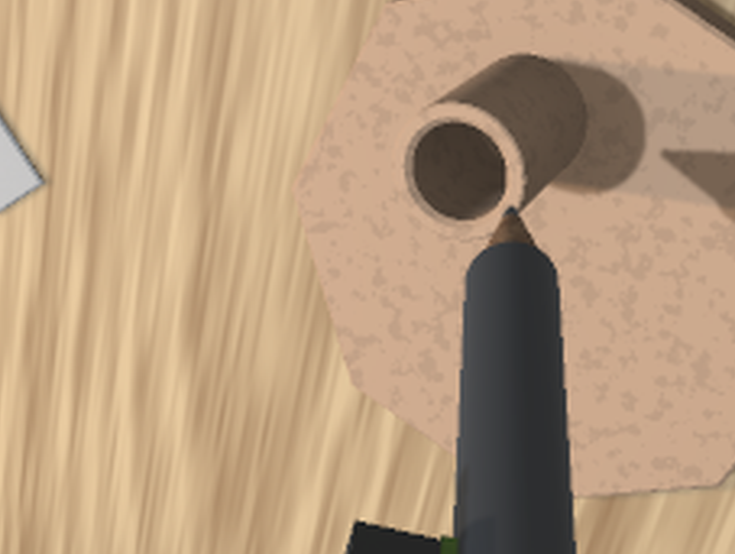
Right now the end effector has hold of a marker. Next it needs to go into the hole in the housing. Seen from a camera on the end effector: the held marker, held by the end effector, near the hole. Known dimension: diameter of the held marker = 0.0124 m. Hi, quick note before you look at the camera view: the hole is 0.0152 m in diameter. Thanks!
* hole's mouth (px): (457, 173)
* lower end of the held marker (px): (511, 209)
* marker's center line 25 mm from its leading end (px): (512, 292)
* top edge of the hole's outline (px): (456, 123)
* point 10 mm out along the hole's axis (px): (433, 193)
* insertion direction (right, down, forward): [0.32, -0.42, 0.85]
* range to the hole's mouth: 22.7 cm
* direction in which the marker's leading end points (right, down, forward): [0.00, -0.56, 0.83]
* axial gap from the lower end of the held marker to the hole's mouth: 7.5 mm
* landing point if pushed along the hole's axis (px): (527, 193)
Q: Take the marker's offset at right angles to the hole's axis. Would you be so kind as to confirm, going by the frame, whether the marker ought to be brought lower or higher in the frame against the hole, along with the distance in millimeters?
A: Higher, 2.0 mm
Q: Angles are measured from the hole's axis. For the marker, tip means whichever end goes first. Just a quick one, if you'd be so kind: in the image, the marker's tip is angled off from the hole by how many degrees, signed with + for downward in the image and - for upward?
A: -7°
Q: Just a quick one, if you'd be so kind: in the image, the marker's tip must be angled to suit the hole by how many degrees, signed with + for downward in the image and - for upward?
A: +7°
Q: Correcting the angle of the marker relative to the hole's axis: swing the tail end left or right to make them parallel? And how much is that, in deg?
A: 18° left
